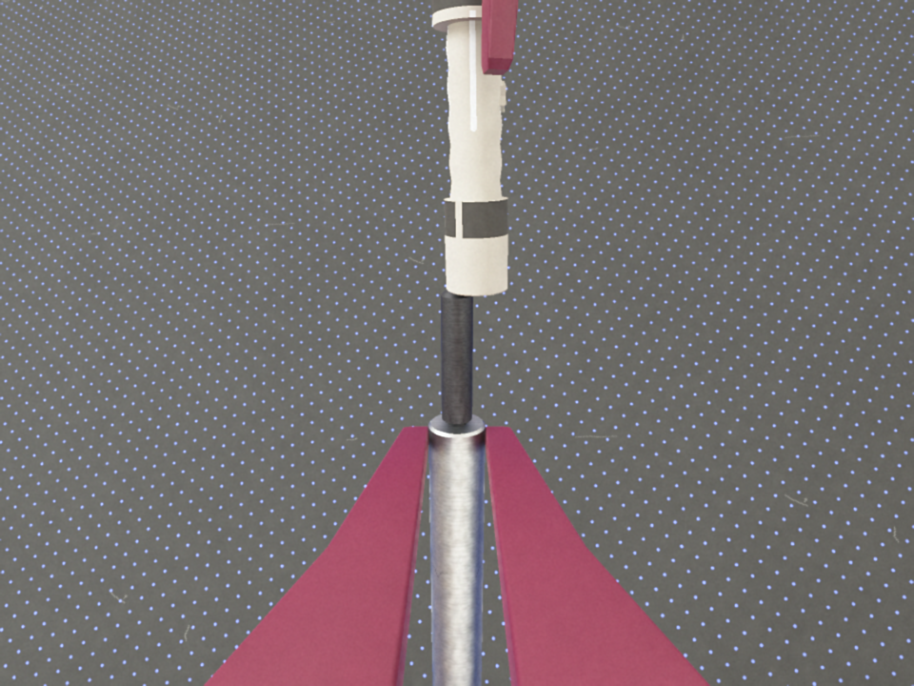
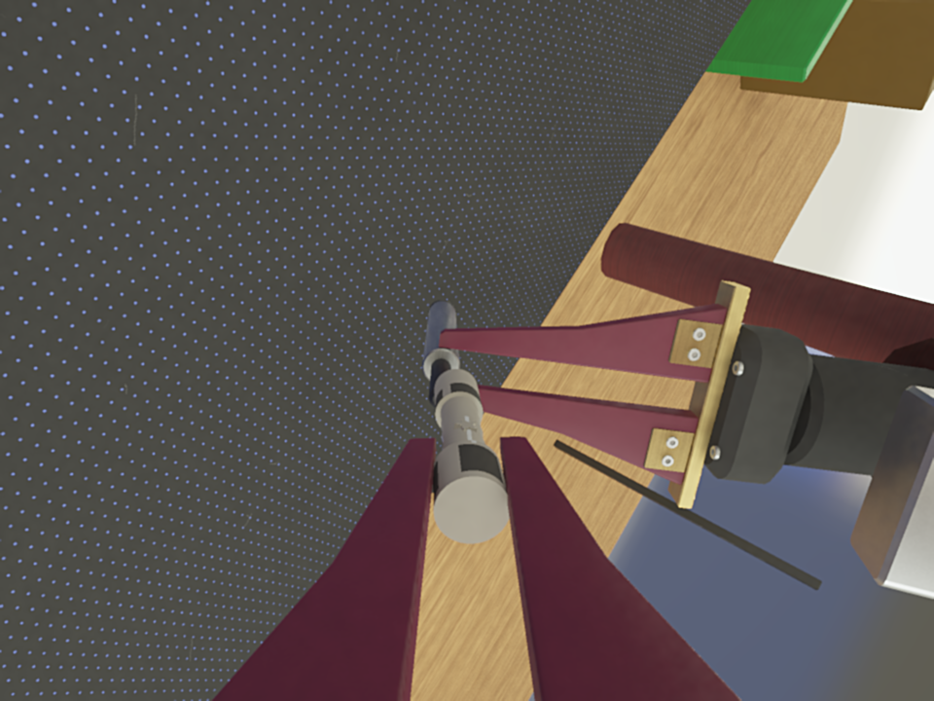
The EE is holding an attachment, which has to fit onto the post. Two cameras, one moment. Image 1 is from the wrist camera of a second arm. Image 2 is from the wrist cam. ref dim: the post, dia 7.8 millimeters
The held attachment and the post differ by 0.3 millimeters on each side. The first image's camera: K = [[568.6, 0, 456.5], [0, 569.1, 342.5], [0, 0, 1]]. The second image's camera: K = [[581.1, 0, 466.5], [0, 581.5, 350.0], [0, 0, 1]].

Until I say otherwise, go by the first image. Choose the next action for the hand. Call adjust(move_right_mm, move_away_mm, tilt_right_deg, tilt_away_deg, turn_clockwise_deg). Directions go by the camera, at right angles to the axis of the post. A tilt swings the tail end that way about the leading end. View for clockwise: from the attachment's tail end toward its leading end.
adjust(-4.7, 4.4, 1, 2, 0)

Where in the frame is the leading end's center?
(477, 288)

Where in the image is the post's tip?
(456, 288)

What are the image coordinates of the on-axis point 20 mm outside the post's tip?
(456, 201)

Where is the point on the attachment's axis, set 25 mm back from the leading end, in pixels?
(475, 174)

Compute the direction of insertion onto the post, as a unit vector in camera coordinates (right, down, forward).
[0.00, 0.96, 0.29]

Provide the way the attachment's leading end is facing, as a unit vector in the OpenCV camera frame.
[0.02, 0.95, 0.33]

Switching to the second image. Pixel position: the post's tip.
(440, 399)

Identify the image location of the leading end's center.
(455, 388)

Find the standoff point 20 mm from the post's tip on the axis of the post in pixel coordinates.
(439, 423)

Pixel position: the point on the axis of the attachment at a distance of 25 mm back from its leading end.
(460, 421)

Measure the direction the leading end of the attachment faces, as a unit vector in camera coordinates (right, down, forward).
[-0.07, -0.30, 0.95]

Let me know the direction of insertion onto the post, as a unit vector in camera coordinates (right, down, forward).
[-0.04, -0.28, 0.96]

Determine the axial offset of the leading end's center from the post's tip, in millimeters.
0.9

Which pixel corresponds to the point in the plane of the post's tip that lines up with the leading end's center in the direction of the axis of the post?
(455, 387)

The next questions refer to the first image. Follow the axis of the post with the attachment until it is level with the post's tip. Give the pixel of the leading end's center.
(477, 292)

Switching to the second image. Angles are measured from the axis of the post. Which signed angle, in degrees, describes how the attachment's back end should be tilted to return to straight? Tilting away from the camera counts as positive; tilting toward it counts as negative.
-1.6°

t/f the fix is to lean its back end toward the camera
true

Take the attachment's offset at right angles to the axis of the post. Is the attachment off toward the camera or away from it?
toward
